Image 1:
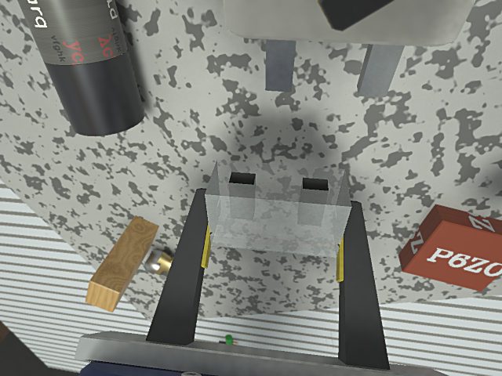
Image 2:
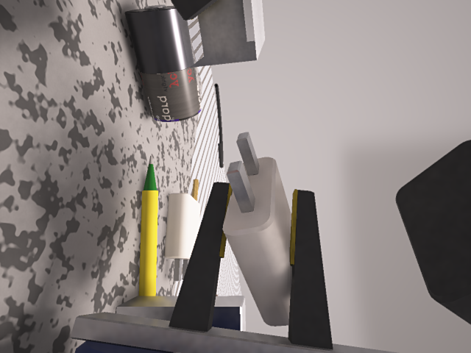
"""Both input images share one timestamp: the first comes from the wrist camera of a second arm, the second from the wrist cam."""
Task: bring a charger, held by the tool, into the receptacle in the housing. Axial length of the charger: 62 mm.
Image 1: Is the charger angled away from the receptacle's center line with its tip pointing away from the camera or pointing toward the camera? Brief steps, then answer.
If it were straight, the charger would be seen about 67° from end-on
It's seen about 56° from end-on
Its tail end leans 67 - 56 = 11° toward the camera, so its tip points away from the camera
Answer: away
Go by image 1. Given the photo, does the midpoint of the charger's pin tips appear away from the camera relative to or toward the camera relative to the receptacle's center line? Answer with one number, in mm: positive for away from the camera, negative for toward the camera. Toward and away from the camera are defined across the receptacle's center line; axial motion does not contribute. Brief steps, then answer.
Image 1: tip at [324, 90], receptacle at [278, 181]
Image 2: tip at [238, 149], receptacle at [233, 51]
Let g be the gap along the axis, d the offset away from image 1's camera, and s the offset to the right in image 1
s ≈ 9.1 mm
In image 1 it looks 22.8 mm out along the axis: 0.76 g + 0.64 d - 0.04 s = 22.8
In image 2 it looks -2.7 mm across the axis (right is positive): -1.0 d - 0.09 s = -2.7
Solving: g = 28.9 mm, d = 1.9 mm
Answer: 1.9
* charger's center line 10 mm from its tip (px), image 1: [331, 50]
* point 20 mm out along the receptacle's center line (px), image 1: [283, 122]
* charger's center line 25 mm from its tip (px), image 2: [259, 208]
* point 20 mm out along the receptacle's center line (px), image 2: [242, 113]
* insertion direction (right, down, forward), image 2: [-0.12, -0.86, -0.49]
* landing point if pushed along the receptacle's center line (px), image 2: [225, 56]
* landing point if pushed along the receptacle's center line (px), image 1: [309, 180]
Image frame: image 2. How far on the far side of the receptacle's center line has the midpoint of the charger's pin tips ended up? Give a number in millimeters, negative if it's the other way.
-8.8
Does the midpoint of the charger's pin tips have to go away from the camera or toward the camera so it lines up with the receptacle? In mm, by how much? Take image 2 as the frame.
8.8 mm away
